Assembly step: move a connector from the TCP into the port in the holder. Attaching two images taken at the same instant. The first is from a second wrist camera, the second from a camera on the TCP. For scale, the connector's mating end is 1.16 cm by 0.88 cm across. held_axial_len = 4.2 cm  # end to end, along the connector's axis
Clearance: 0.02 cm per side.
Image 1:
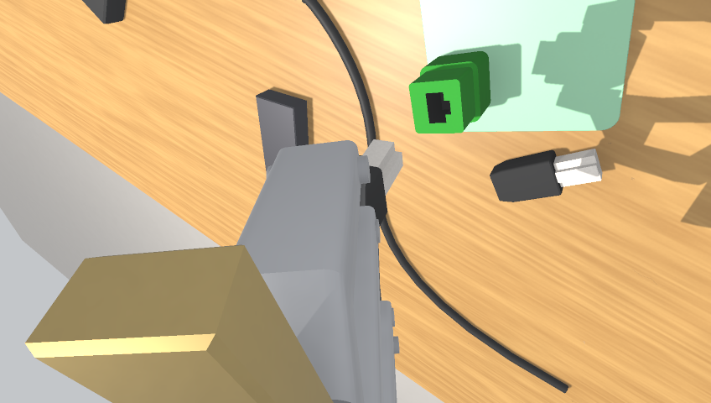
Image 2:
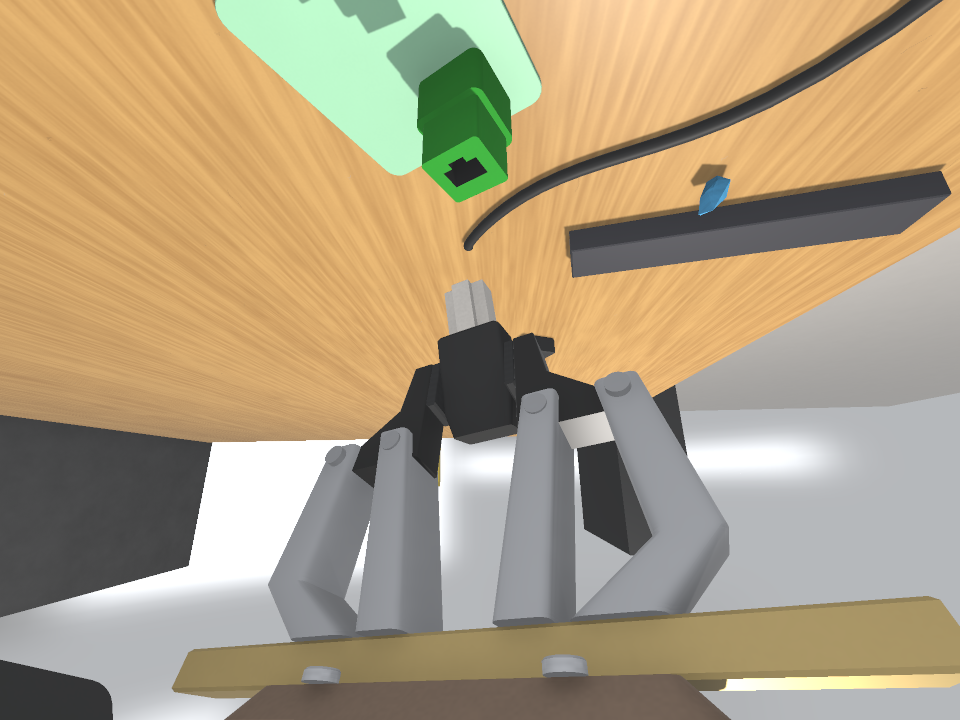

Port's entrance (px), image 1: [436, 108]
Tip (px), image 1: [386, 155]
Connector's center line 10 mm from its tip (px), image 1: [373, 176]
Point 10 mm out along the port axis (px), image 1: [426, 118]
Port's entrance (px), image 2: [465, 172]
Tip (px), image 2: [467, 291]
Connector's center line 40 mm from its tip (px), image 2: [488, 429]
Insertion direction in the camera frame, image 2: [-0.01, -0.95, 0.30]
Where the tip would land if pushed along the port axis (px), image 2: [467, 174]
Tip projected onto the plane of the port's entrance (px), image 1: [434, 108]

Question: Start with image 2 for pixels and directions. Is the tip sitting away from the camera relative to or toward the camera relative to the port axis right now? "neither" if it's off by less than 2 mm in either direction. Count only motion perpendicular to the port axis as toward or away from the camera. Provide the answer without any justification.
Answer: neither

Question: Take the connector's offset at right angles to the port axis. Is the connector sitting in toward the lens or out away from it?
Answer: out

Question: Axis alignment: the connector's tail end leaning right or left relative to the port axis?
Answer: Right

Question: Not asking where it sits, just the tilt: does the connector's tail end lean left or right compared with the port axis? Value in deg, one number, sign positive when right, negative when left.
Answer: 7

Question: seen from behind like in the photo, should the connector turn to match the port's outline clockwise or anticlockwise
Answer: anticlockwise

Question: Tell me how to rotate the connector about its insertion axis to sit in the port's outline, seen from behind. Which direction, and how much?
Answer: Counterclockwise, 9 degrees

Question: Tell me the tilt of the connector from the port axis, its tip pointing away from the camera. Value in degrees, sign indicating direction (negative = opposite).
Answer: 7
